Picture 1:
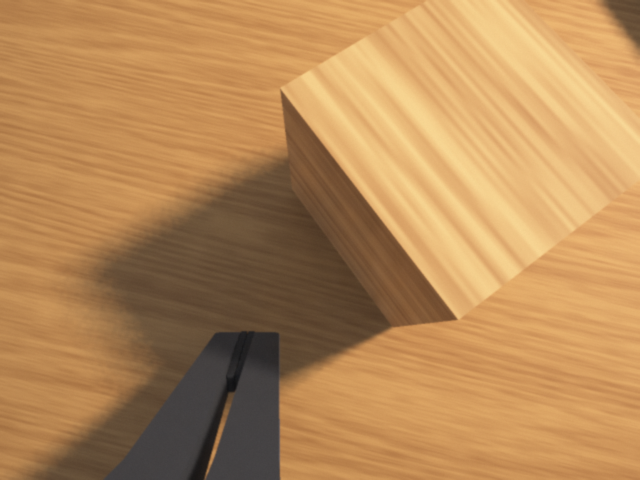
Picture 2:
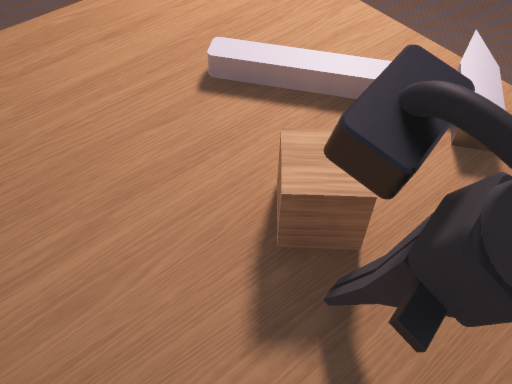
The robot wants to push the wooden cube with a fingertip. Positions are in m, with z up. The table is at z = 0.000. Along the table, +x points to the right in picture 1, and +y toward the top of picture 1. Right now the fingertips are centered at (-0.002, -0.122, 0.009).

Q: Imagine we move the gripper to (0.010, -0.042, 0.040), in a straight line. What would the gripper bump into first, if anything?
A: The wooden cube

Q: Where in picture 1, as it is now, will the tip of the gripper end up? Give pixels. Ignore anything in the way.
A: (287, 18)
